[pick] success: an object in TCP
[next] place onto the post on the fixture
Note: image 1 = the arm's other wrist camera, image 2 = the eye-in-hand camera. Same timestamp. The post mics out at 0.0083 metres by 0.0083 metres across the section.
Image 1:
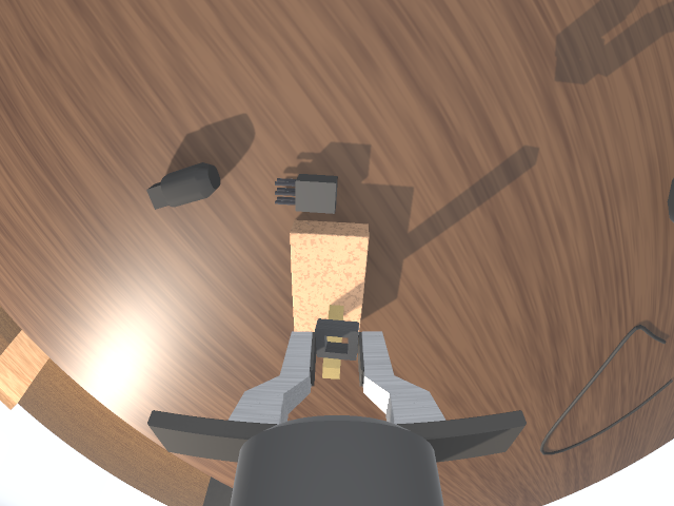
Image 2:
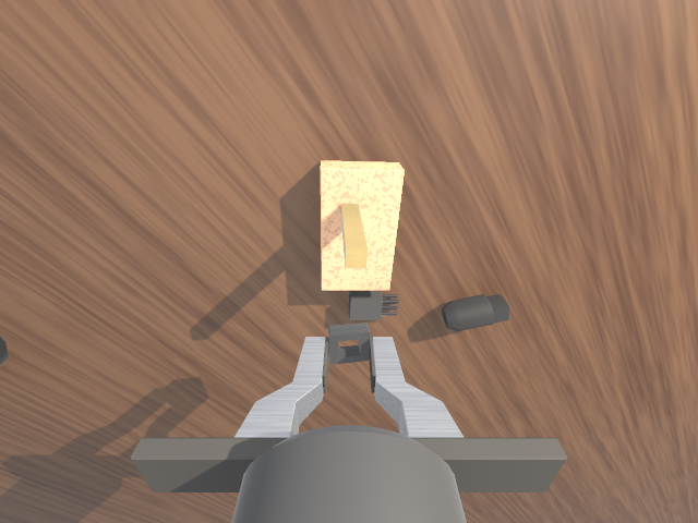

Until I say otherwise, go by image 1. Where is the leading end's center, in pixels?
[338, 334]
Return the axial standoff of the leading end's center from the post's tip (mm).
7 mm
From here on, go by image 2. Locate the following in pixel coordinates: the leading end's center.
[347, 338]
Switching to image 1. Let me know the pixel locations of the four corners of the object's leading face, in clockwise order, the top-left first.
[317, 317], [359, 321], [357, 350], [318, 346]
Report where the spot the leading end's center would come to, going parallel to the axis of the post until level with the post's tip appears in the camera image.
[339, 322]
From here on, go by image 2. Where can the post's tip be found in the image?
[356, 258]
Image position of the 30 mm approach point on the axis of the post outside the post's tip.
[363, 309]
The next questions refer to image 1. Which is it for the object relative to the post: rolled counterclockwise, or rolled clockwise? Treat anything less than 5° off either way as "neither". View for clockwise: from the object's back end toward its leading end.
neither
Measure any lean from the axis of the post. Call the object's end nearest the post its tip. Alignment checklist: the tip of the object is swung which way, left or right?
right
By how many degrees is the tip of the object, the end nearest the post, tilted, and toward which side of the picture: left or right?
4.6° to the right
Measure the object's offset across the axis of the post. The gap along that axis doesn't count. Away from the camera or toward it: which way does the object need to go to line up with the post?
away
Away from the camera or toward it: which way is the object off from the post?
toward
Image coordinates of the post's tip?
[331, 373]
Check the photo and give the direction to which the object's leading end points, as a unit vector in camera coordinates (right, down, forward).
[0.13, -0.51, 0.85]
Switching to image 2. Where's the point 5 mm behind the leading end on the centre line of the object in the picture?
[349, 347]
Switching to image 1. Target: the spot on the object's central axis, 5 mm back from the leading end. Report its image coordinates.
[336, 343]
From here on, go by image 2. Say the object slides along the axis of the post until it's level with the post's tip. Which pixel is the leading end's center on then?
[346, 326]
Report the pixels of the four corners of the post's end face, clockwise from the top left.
[345, 249], [367, 249], [366, 268], [345, 268]
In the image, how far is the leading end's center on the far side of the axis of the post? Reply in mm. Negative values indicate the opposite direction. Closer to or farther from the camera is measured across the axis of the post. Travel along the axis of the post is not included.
33
